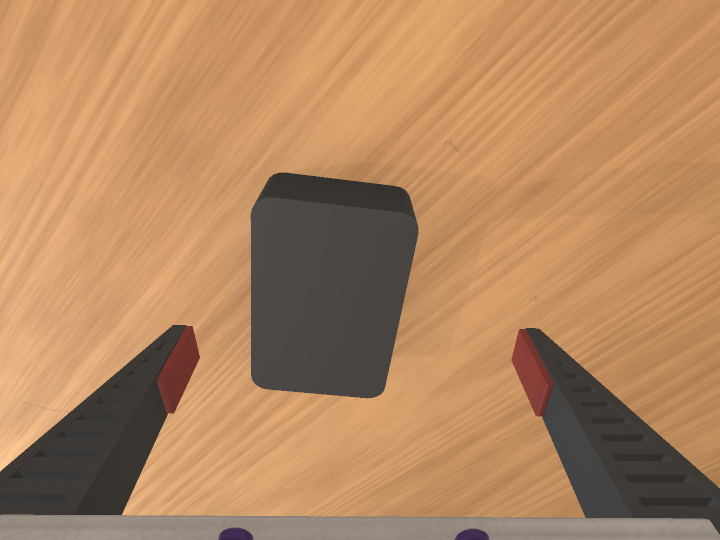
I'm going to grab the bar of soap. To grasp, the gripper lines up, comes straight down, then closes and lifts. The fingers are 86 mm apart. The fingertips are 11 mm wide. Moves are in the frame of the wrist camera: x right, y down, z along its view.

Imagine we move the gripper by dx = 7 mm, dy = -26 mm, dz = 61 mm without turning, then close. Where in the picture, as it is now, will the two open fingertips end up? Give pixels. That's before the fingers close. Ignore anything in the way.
[269, 254] and [477, 257]

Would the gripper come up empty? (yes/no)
yes
